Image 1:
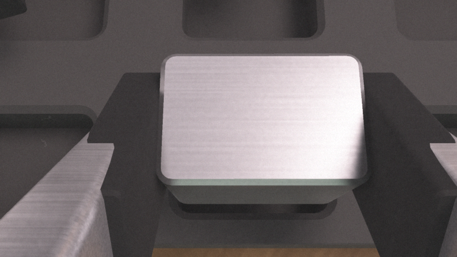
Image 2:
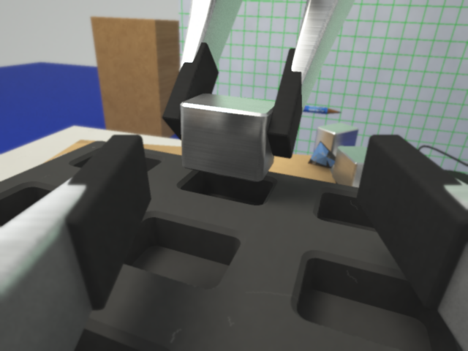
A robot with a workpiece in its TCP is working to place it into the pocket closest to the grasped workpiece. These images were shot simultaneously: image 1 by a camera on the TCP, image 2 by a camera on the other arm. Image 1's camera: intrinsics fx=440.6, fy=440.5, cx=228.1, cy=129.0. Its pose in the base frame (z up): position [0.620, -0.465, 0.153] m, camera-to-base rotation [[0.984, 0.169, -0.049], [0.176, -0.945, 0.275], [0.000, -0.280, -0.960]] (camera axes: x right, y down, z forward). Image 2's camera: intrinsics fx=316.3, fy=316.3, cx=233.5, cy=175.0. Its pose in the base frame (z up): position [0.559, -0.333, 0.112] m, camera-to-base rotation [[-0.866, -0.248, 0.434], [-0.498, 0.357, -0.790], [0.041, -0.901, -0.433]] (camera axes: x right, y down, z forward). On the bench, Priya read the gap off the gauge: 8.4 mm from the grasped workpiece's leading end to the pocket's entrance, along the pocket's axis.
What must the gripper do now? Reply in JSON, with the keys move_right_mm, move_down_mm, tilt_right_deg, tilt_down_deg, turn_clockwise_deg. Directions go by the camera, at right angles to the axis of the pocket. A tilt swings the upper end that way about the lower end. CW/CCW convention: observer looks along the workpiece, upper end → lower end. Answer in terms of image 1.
{"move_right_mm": 0.0, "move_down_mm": 0.0, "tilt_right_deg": 0, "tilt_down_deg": 0, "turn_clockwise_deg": 0}
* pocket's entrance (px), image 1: [252, 160]
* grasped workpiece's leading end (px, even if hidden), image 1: [254, 152]
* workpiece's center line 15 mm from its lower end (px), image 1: [258, 134]
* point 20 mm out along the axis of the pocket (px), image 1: [257, 139]
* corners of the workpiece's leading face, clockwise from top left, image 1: [182, 107], [325, 107], [331, 200], [179, 200]
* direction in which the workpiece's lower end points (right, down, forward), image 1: [0.00, 0.28, 0.96]
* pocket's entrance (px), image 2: [228, 182]
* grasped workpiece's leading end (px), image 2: [228, 165]
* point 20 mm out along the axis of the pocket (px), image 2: [229, 140]
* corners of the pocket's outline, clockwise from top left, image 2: [177, 186], [202, 165], [275, 178], [260, 204]
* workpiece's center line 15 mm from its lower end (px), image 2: [230, 132]
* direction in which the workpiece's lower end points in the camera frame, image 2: [-0.04, 0.90, 0.43]
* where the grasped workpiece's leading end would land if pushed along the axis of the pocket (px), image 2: [228, 182]
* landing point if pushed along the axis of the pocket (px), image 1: [252, 160]
